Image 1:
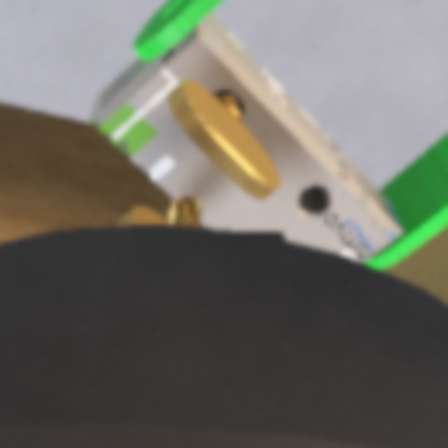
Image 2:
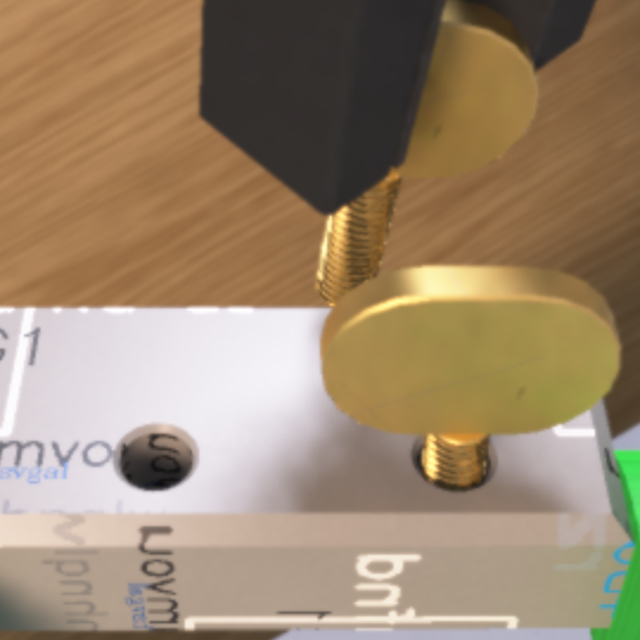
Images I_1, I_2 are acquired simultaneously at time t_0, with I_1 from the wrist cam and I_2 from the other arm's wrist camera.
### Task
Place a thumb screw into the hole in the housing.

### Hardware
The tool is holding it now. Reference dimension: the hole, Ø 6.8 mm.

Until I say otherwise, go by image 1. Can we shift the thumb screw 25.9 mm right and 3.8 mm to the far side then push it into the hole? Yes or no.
No. Swing the thumb screw's rear end 8° to the far side, pivoting on its leading end. Then make that move, and guide it straight in.
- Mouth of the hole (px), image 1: (315, 201)
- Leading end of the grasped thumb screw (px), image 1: (186, 209)
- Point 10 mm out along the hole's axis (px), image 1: (322, 226)
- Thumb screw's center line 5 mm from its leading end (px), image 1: (185, 218)
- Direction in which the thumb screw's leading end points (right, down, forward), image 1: [0.02, -0.29, 0.96]
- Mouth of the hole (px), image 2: (156, 456)
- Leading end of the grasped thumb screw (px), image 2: (343, 289)
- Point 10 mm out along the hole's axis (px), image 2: (149, 386)
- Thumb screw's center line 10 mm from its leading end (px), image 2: (359, 221)
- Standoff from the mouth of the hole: 3.0 mm
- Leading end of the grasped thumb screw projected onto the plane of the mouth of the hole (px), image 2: (342, 309)
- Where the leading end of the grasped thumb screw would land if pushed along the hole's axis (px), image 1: (186, 201)
